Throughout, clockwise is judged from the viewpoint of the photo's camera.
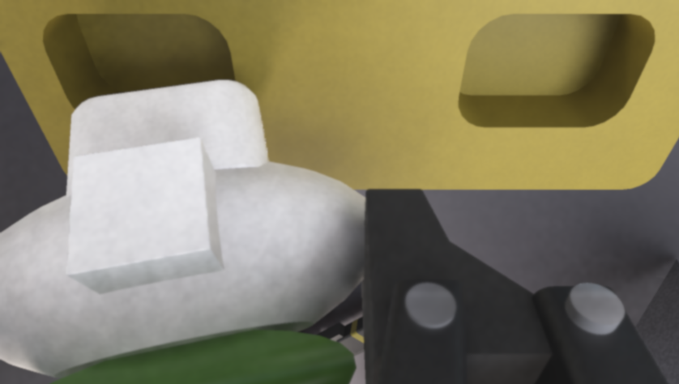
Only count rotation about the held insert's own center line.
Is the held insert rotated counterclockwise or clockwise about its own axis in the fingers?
Clockwise
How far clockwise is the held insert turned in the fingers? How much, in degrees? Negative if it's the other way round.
2
